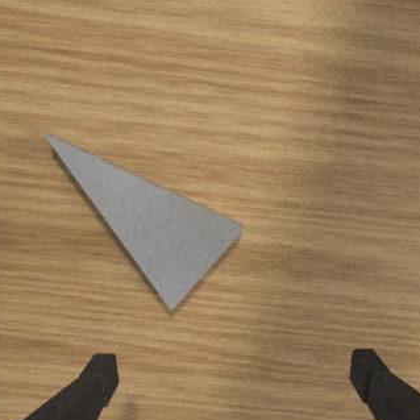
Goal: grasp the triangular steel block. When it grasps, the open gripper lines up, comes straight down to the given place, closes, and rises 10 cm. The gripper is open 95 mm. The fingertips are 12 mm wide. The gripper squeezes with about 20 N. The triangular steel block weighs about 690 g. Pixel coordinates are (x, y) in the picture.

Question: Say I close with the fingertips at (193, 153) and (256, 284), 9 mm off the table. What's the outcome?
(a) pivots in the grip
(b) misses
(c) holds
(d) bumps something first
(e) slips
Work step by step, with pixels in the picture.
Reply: Way in: clear.
The fingers overlap it by 10 mm from their tips.
They meet a corner or a slope.
That's too steep for friction to hold.
Answer: e
